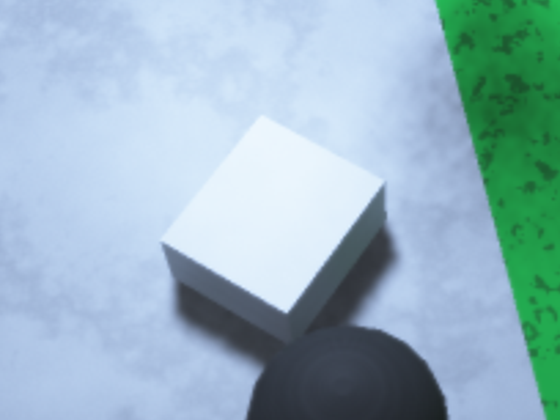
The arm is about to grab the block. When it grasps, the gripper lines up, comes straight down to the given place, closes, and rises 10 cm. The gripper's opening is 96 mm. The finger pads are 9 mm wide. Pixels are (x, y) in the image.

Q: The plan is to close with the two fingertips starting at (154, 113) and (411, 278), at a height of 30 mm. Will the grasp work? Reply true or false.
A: false
